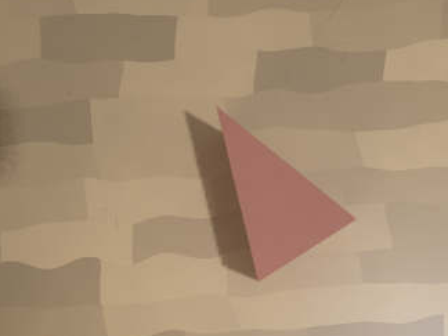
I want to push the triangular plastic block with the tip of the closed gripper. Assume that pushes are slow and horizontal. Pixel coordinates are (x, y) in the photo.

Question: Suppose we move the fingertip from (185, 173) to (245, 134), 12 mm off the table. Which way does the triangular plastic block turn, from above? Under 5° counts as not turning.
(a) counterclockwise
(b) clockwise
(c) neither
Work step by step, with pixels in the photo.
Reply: In the photo, it goes mostly right.
The center of mass is at (275, 209).
The push's line passes above the center of mass.
Pushing right, above the center of mass, turns it clockwise.
Answer: b
